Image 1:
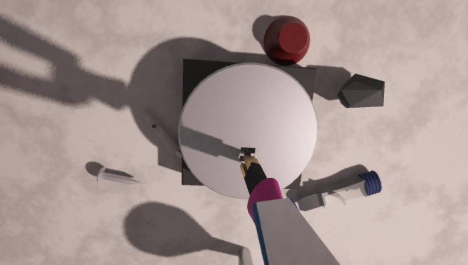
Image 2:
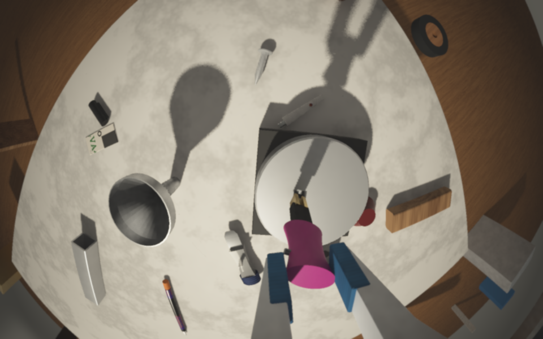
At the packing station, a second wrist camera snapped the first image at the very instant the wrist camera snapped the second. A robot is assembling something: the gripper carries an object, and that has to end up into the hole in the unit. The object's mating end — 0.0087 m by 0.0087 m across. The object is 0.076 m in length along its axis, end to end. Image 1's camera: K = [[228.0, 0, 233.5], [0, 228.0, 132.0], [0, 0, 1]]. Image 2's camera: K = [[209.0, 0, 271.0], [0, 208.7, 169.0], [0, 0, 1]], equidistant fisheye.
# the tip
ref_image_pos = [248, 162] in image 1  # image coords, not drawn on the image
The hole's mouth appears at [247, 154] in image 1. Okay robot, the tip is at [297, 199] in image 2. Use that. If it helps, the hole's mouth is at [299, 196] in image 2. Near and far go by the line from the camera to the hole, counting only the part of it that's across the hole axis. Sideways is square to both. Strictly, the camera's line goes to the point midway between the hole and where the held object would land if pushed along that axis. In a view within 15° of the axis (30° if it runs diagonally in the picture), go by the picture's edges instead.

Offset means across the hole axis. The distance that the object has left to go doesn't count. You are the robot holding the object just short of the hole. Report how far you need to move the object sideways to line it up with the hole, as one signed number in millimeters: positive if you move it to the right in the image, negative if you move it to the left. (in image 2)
+2.5 mm

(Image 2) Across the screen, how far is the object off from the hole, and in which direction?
2.5 mm to the left

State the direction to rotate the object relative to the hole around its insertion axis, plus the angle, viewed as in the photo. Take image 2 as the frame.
counterclockwise, 18°

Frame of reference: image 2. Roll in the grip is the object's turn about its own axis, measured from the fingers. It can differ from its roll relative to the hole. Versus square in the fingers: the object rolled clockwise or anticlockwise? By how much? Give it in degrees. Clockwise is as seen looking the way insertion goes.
Clockwise, 28°

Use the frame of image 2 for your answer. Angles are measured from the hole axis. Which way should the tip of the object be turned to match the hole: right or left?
Left

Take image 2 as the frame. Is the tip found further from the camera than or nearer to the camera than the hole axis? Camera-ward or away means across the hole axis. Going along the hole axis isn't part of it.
Nearer
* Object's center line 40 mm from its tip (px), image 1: [262, 197]
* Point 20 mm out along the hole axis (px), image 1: [251, 165]
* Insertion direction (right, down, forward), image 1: [-0.05, -0.24, 0.97]
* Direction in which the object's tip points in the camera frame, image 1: [-0.12, -0.32, 0.94]
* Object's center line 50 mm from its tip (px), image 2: [304, 241]
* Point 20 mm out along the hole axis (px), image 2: [304, 207]
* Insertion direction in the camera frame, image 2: [-0.05, -0.24, 0.97]
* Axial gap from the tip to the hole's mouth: 6.4 mm
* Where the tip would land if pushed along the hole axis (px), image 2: [296, 196]
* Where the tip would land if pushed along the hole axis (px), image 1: [247, 158]

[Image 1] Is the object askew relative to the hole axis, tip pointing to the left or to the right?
Left

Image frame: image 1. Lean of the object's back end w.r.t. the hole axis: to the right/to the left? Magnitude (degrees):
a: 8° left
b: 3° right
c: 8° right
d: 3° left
b
